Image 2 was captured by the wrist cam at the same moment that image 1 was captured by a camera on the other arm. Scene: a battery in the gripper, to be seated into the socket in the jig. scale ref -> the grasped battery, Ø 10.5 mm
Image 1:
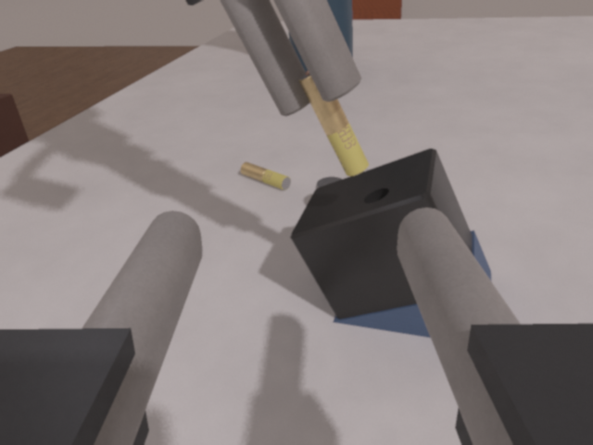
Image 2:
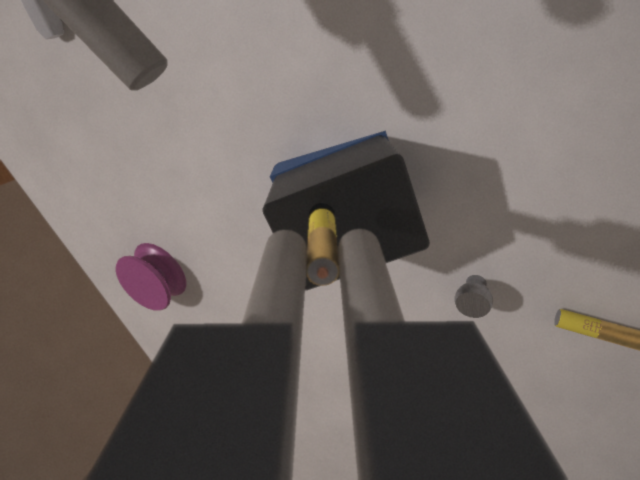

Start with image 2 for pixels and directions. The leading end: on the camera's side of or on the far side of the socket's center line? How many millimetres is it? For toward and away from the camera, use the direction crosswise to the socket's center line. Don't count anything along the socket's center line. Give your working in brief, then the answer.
Image 2: leading end at [322, 220], socket at [321, 215]
Image 1: leading end at [357, 170], socket at [376, 195]
Let g be the gap along the axis, d the offset away from image 2's camera, and s the offset to the right in image 2
s ≈ 0.1 mm
In image 2 it looks 2.1 mm out along the axis: 0.35 g + 0.94 d = 2.1
In image 1 it looks 13.0 mm out along the axis: 0.92 g + 0.29 d + 0.25 s = 13.0
Solving: g = 15.2 mm, d = -3.4 mm
=> Camera's side, 3.4 mm
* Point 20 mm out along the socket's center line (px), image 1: [357, 156]
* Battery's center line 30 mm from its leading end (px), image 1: [326, 106]
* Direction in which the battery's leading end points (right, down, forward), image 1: [0.46, 0.81, 0.36]
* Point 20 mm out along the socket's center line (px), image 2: [322, 232]
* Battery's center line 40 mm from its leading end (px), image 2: [322, 265]
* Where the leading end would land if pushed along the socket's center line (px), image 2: [321, 208]
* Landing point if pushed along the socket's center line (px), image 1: [372, 200]

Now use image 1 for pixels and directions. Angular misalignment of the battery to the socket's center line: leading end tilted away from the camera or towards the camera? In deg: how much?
0°
